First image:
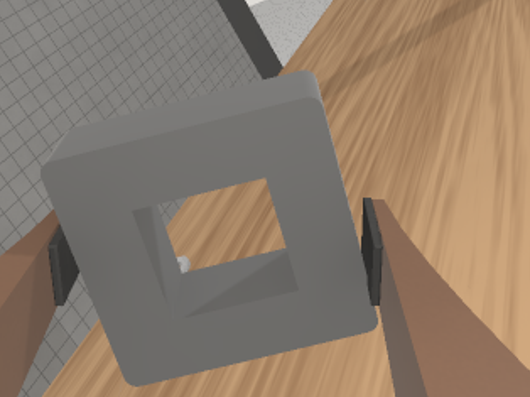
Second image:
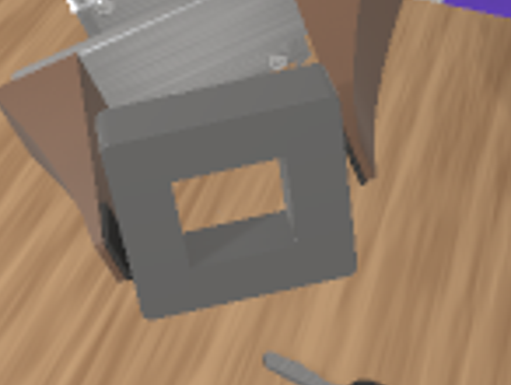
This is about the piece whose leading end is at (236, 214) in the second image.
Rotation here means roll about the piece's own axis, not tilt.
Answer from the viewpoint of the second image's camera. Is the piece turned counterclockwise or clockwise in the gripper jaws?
clockwise
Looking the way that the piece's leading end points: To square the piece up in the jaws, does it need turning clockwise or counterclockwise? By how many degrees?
14° clockwise
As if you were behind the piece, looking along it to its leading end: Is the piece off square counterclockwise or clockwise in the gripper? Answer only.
counterclockwise
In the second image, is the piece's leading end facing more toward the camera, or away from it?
toward
